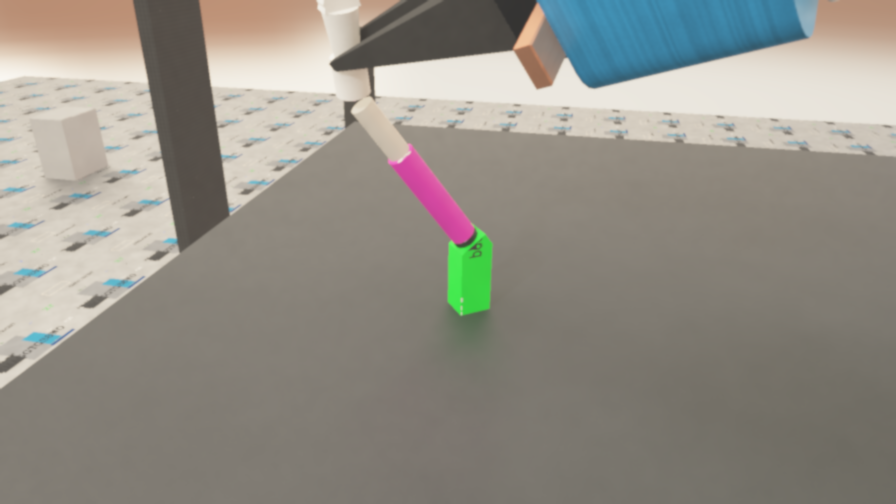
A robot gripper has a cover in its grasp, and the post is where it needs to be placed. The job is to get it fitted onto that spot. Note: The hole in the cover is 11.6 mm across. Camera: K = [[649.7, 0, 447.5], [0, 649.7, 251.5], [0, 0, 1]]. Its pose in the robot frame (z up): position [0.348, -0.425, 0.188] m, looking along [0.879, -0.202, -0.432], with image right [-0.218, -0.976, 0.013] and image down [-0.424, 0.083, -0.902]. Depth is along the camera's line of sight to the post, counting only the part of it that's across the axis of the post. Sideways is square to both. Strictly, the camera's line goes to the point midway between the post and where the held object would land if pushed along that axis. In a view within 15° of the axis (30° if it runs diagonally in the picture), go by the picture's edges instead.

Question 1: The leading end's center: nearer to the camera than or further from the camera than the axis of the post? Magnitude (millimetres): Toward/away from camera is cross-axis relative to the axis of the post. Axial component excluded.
nearer, 1 mm
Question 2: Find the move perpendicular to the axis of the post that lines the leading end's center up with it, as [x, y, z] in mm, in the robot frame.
[1.2, 0.5, -0.2]
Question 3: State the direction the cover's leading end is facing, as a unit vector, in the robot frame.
[0.24, -0.12, -0.96]
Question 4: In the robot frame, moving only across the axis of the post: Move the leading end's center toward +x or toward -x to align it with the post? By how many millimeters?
+x, 1 mm
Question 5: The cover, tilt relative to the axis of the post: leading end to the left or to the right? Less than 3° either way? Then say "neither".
left
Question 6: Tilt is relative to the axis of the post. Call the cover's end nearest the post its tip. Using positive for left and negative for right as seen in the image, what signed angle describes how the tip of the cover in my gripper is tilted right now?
27°
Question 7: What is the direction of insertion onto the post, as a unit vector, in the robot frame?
[0.13, -0.57, -0.81]
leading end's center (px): (353, 93)
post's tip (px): (361, 105)
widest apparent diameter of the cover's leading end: 34 px
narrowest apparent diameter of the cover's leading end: 15 px
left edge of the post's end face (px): (351, 112)
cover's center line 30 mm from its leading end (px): (342, 27)
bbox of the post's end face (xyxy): [351, 96, 371, 113]
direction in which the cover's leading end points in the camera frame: [0.05, 0.76, 0.65]
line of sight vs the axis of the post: 69°
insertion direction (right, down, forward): [0.52, 0.63, 0.58]
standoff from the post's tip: 7 mm
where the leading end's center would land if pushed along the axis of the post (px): (362, 105)
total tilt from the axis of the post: 28°
